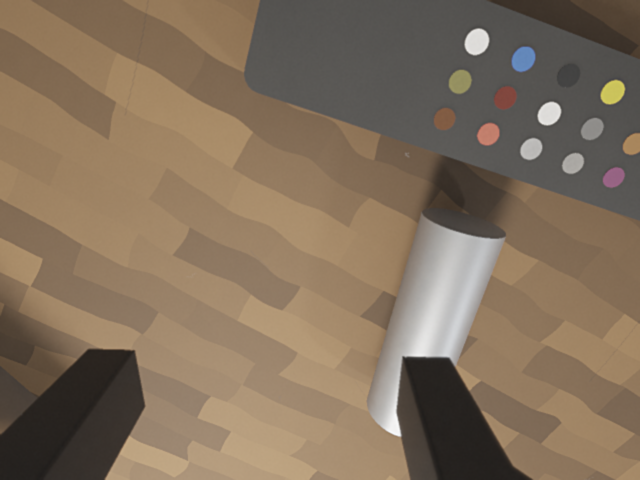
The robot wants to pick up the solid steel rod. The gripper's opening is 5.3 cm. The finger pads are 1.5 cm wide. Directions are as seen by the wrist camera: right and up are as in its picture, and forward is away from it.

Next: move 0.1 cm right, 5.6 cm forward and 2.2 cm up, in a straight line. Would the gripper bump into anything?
No
